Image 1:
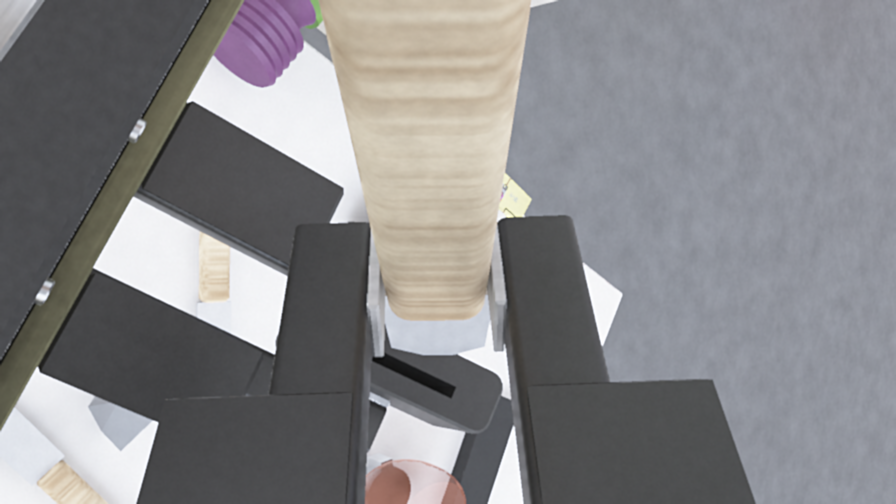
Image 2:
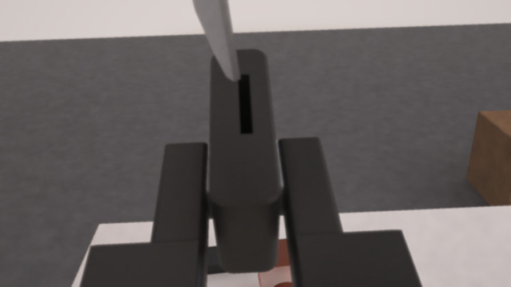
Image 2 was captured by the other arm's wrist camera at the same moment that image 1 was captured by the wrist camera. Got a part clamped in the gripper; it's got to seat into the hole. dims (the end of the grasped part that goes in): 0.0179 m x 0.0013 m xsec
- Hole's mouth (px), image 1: (414, 374)
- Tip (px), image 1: (438, 353)
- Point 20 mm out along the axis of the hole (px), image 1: (442, 373)
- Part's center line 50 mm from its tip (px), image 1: (435, 276)
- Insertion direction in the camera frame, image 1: [-0.30, 0.14, 0.94]
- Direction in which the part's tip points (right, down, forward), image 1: [0.00, 0.34, 0.94]
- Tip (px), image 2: (221, 64)
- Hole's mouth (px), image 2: (245, 102)
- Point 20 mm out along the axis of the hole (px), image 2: (242, 28)
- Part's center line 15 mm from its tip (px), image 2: (212, 22)
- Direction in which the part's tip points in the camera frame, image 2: [0.05, 0.36, 0.93]
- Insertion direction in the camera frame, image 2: [0.01, 0.66, 0.75]
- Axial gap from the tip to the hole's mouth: 10.9 mm
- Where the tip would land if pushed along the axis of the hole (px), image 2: (224, 102)
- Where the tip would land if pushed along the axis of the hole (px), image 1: (423, 354)
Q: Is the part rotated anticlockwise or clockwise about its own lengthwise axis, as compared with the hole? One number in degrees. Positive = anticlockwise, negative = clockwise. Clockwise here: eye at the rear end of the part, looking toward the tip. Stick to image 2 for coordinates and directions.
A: +23
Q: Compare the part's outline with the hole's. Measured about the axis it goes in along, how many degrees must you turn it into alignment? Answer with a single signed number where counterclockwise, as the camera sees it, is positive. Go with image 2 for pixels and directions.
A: -23 degrees
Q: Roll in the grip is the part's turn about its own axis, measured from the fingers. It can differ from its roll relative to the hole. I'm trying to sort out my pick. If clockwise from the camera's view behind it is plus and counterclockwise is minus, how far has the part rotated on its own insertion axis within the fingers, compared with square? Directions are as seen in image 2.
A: 2°
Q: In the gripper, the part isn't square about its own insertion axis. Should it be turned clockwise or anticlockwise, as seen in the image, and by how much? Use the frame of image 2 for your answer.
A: anticlockwise, 2°
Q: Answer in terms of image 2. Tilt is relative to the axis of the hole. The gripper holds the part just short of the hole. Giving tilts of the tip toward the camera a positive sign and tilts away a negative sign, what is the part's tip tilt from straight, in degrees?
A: -20°
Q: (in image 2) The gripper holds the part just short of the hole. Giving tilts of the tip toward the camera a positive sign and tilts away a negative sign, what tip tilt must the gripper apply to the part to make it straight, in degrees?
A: +20°
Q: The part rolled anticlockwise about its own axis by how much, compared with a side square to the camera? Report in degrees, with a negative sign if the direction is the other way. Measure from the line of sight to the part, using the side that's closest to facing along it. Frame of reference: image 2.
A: +14
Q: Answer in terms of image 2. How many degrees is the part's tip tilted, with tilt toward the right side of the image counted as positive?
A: 4°
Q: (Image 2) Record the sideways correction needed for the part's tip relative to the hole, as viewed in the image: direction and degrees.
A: Left, 4°
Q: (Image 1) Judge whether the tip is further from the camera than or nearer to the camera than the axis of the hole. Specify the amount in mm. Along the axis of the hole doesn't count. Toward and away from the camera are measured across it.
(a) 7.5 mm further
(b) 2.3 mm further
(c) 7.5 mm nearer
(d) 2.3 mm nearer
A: b
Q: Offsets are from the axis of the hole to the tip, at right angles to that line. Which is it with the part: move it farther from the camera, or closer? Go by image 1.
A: Move it closer to the camera, 2.3 mm.
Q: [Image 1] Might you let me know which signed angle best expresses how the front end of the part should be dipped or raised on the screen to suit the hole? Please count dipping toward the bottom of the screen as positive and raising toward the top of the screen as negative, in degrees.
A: -12°
